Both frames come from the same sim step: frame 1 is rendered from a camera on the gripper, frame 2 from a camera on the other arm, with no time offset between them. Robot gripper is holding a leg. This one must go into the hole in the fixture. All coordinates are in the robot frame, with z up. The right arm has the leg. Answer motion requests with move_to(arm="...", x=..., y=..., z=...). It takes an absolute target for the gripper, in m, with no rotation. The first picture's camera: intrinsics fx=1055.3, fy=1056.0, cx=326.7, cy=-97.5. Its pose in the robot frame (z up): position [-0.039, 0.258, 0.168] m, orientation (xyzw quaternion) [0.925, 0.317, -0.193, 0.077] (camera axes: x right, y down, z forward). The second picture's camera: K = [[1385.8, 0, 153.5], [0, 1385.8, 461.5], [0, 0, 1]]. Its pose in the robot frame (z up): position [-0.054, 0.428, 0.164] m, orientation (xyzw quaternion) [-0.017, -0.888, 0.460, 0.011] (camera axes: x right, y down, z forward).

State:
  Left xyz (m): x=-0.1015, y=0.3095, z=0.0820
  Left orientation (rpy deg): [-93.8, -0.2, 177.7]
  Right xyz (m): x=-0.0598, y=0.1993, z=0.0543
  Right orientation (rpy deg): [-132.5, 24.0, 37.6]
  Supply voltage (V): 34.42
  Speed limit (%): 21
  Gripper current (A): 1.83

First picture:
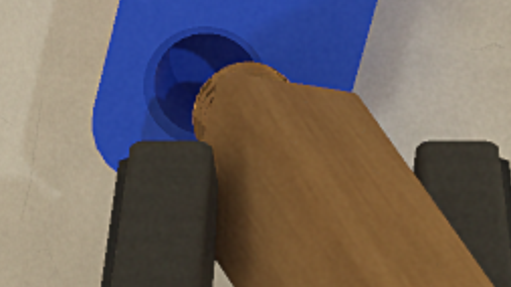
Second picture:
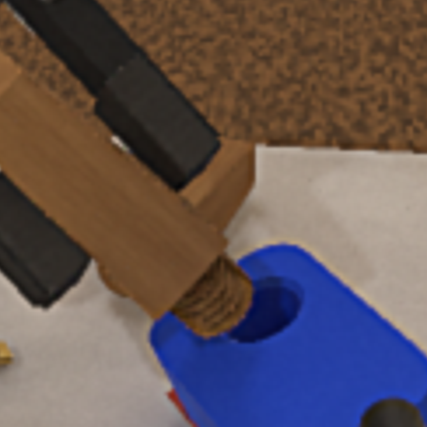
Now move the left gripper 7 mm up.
move_to(arm="left", x=-0.1015, y=0.3095, z=0.0890)
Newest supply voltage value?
34.42 V
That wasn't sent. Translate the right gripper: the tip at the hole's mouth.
move_to(arm="right", x=-0.0678, y=0.1960, z=0.0511)
